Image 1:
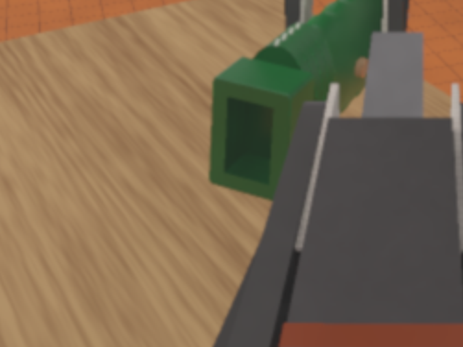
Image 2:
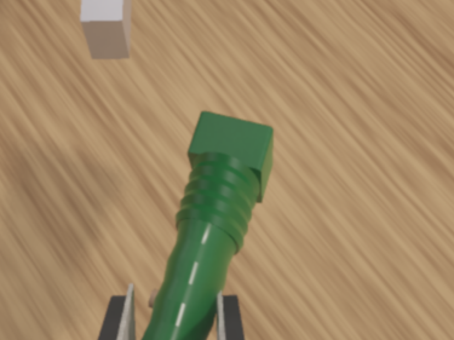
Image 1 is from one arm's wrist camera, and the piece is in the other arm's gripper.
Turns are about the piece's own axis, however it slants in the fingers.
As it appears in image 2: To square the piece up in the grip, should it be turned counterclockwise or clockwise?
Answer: Clockwise

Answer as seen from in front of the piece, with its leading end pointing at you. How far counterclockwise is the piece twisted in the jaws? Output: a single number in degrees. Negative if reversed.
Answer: -5.7
